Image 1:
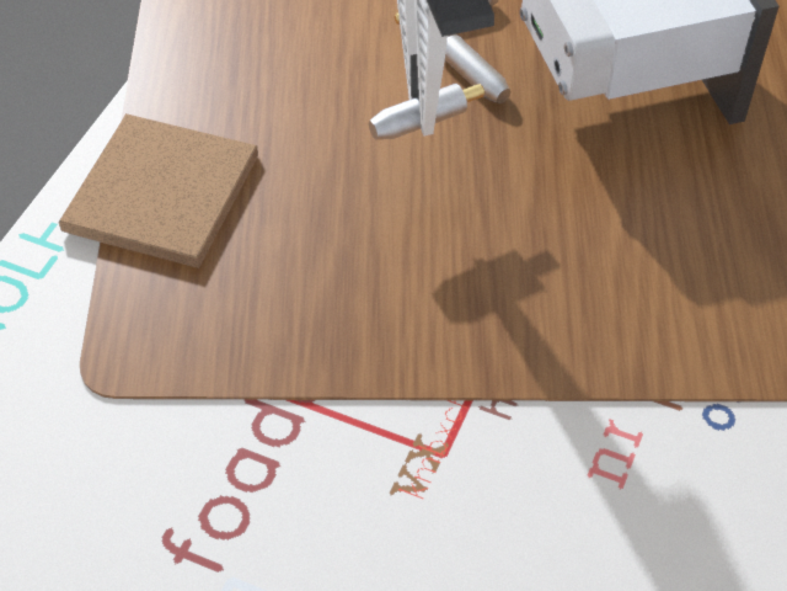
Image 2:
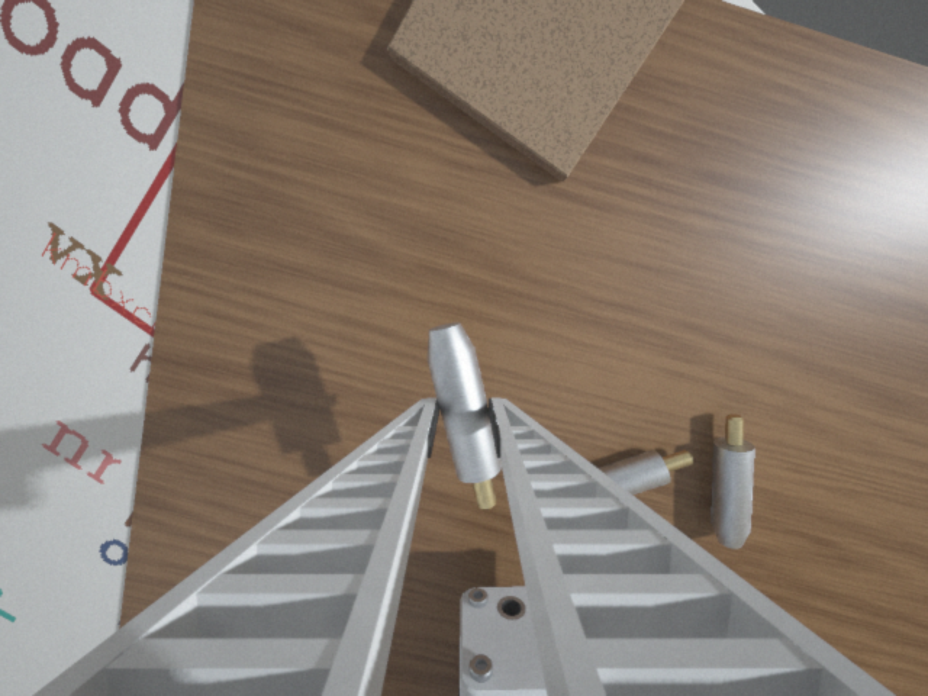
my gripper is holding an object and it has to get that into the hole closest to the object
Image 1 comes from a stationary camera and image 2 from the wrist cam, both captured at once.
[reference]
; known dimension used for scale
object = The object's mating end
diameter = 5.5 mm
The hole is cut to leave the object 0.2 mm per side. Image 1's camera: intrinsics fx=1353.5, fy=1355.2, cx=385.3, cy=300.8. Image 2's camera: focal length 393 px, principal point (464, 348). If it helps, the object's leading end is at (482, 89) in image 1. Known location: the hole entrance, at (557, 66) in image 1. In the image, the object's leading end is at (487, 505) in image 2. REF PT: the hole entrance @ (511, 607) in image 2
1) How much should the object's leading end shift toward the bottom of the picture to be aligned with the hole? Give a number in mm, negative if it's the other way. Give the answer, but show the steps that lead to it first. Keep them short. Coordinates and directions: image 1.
Tip at (482, 89), hole at (557, 66)
Gap along the axis ≈ 35.9 mm
Pushed straight in, it lands at (563, 72)
Its miss has a component of 7.3 px toward the bottom of the picture
Scale that way ≈ 2.4 px/mm
Offset = 7.3 / 2.4 = 3.0 mm
So: -3.0

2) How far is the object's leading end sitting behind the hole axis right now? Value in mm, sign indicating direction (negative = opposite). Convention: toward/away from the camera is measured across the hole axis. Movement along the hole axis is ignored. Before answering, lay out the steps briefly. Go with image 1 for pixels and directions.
Image 1: tip at (482, 89), hole at (557, 66)
Image 2: tip at (487, 505), hole at (511, 607)
Let g be the gap along the axis, d the offset away from image 1's camera, and s the offset downward in image 1
s ≈ 3.0 mm
In image 1 it looks 31.8 mm out along the axis: 0.95 g + 0.32 d = 31.8
In image 2 it looks -6.5 mm across the axis (right is positive): 0.61 d - 0.79 s = -6.5
Solving: g = 35.8 mm, d = -6.8 mm
So: -6.8

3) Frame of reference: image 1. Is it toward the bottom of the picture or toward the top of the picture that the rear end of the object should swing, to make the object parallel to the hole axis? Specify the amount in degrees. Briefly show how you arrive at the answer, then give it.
Tip at (482, 89)
50 mm back along its center line: (375, 129)
If it were straight, that would be at (366, 113)
The difference has a component of 16.8 px toward the bottom of the picture
At about 2.49 px/mm, that's 16.8 / 2.49 = 6.7 mm
Its rear end leans asin(6.7 / 50) = 8° that way, so its tip points toward the top of the picture
So: up, 8°

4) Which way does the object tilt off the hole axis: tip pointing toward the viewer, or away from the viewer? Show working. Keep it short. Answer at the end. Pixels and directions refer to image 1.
If it were straight, the object would be seen about 74° from end-on
It's seen about 66° from end-on
Its rear end leans 74 - 66 = 8° toward the viewer, so its tip points away from the viewer
So: away
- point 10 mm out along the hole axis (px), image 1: (535, 71)
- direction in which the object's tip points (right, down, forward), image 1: [0.88, -0.36, 0.29]
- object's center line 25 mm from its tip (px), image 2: (467, 422)
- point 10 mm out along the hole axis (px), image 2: (511, 578)
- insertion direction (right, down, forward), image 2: [0.02, 0.98, 0.20]
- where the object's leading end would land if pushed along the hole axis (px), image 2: (489, 615)

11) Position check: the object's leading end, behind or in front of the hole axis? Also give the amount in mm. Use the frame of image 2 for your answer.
in front, 3.2 mm
